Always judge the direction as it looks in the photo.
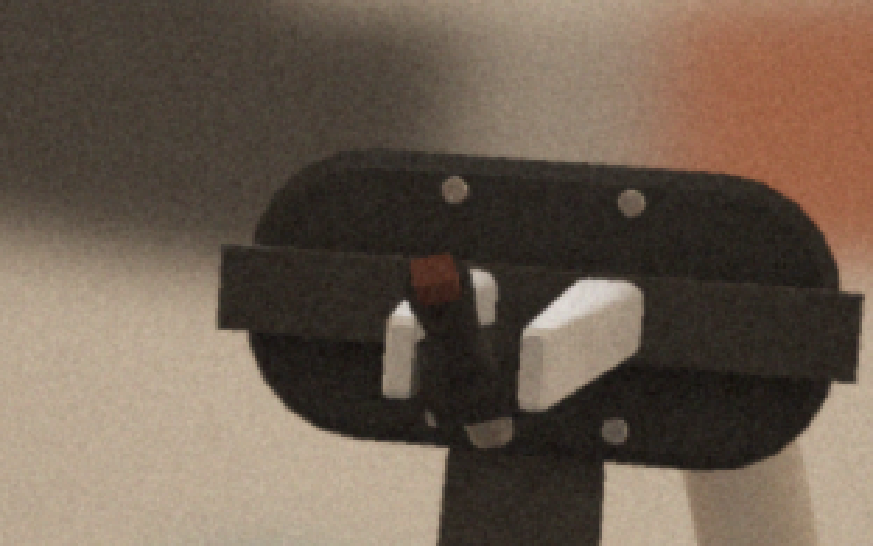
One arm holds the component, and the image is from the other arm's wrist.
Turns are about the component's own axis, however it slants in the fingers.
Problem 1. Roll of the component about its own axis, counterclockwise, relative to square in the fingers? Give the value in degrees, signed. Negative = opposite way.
18

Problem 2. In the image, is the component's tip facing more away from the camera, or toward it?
toward
